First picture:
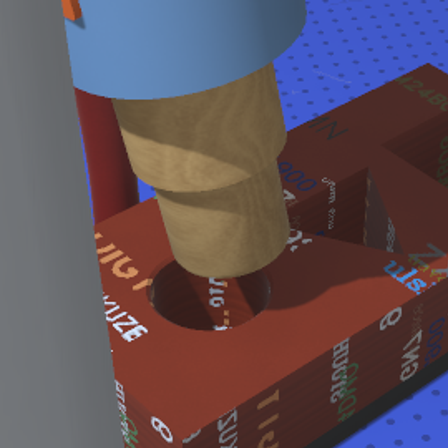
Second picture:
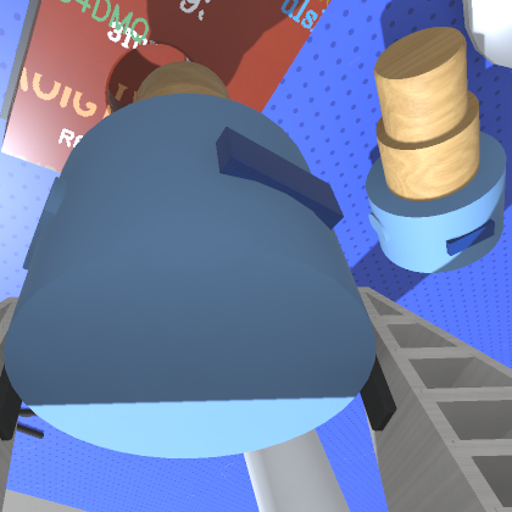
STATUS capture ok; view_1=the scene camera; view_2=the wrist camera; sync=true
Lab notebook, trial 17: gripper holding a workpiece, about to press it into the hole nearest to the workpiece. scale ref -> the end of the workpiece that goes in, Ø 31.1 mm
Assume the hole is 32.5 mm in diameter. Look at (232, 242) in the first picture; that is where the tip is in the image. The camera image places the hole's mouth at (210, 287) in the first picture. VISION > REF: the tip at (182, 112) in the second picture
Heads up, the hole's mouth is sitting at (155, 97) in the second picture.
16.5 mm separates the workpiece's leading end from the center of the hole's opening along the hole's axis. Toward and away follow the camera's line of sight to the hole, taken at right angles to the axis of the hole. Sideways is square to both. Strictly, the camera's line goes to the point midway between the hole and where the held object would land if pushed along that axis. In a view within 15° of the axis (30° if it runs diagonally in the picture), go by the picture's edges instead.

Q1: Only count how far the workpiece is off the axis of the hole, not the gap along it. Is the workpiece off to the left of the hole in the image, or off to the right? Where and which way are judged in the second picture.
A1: It's off to the right.
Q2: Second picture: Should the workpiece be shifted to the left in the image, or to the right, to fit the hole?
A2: It should be shifted to the left.
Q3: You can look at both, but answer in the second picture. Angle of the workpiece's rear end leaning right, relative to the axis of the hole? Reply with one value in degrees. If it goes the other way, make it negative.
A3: -10
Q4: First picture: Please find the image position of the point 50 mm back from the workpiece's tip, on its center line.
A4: (189, 70)
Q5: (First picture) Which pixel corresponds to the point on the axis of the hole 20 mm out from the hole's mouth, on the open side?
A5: (207, 228)
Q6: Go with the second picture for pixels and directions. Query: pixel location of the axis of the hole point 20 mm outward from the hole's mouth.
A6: (164, 121)
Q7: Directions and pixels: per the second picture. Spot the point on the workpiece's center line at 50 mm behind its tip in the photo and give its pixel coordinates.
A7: (185, 200)
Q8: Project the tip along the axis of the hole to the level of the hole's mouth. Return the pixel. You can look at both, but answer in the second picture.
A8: (173, 92)
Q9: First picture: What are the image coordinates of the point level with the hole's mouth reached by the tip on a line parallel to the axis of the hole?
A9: (233, 290)
